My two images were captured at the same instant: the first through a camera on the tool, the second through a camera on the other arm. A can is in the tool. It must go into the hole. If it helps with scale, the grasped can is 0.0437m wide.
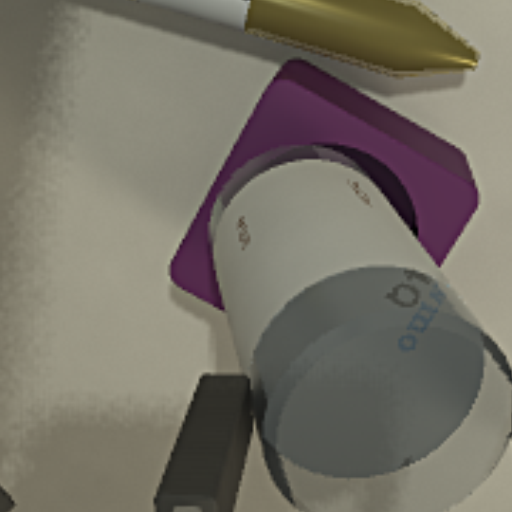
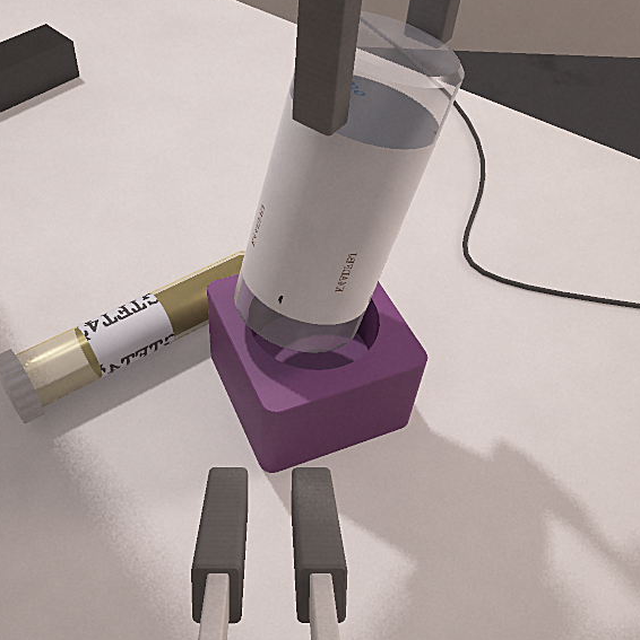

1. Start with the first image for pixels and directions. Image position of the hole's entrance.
(326,233)

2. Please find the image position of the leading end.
(296,227)

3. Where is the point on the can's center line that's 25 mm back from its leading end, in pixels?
(315,267)

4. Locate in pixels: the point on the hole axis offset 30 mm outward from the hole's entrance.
(318,272)

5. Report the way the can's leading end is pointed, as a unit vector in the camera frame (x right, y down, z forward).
[-0.26, -0.33, 0.91]

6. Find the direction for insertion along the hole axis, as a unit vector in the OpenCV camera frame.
[-0.01, -0.27, 0.96]

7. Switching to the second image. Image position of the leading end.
(295,311)

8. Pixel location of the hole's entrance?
(313,317)

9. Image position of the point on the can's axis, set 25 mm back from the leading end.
(315,254)

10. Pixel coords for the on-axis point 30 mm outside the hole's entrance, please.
(320,256)

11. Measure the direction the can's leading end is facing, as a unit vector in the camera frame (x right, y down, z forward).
[-0.24, 0.73, 0.64]

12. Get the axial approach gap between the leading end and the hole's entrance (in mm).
6.6

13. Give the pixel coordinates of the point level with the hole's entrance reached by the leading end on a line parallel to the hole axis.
(294,324)

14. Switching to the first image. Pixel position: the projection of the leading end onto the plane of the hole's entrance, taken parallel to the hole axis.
(298,220)

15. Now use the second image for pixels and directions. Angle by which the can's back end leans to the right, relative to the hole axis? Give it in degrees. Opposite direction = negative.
+11

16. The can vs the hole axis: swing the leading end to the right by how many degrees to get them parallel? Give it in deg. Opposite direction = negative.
+11

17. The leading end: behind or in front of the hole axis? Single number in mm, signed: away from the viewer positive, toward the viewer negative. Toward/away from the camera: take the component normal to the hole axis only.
-4.0

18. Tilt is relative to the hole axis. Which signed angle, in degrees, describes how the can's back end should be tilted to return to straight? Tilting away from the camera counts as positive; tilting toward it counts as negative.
-10°

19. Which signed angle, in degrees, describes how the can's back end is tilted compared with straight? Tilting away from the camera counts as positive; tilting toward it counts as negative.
+10°

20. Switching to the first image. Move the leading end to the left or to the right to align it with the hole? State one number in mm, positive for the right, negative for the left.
+7.5

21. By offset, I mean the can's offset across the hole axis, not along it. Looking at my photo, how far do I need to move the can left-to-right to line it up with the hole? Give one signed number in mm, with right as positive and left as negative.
+7.5 mm
